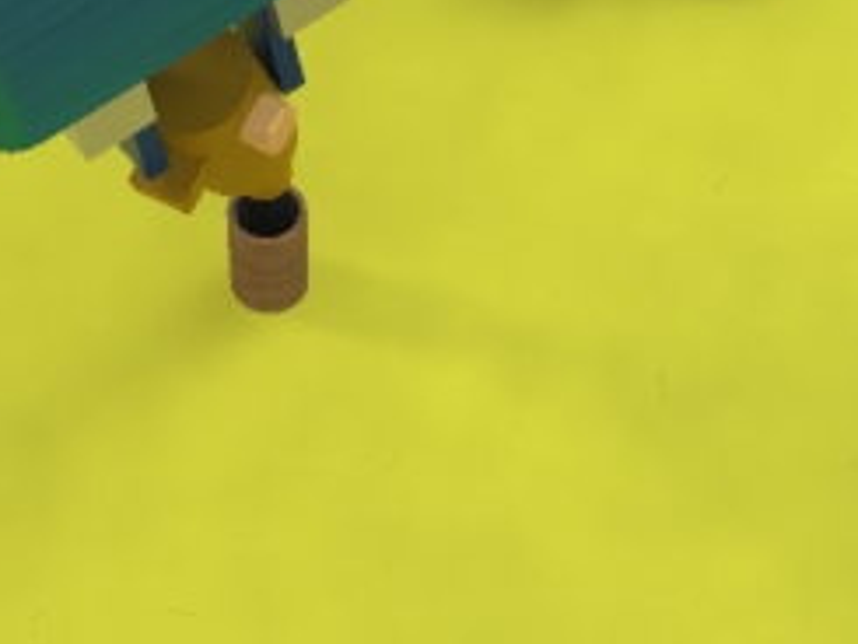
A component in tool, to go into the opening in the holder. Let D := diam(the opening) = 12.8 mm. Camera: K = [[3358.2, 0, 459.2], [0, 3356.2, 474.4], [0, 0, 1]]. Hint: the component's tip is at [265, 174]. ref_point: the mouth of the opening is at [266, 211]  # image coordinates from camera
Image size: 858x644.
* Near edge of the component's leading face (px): [268, 199]
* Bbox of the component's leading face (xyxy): [240, 148, 291, 199]
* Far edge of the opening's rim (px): [265, 185]
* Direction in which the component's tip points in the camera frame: [0.20, 0.25, 0.95]
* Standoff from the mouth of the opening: 9.9 mm
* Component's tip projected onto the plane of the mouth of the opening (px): [267, 203]

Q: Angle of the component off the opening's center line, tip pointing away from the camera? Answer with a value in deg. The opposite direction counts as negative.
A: 16

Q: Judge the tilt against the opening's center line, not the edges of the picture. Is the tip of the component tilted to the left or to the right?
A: The tip is tilted to the right.

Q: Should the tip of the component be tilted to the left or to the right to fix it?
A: The tip should be tilted to the left.

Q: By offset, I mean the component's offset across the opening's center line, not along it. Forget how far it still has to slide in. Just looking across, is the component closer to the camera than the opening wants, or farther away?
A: farther away

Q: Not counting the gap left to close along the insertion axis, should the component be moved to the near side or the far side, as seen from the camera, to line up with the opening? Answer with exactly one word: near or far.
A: near
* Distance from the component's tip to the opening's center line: 1.8 mm
